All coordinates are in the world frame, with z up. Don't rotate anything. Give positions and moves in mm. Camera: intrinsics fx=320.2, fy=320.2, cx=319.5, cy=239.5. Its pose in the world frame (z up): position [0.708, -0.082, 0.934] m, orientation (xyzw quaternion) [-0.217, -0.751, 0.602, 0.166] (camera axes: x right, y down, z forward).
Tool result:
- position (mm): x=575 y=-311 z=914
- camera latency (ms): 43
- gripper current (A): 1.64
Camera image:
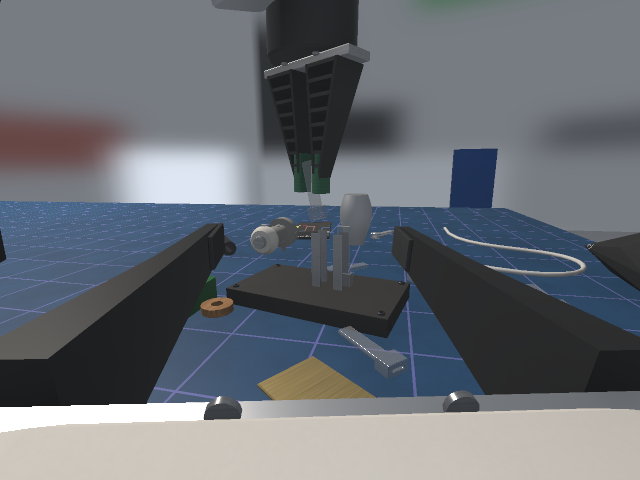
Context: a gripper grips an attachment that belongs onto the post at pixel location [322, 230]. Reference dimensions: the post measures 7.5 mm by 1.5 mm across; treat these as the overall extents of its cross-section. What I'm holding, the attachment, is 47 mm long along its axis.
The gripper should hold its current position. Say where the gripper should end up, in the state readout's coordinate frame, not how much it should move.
x=575 y=-311 z=914
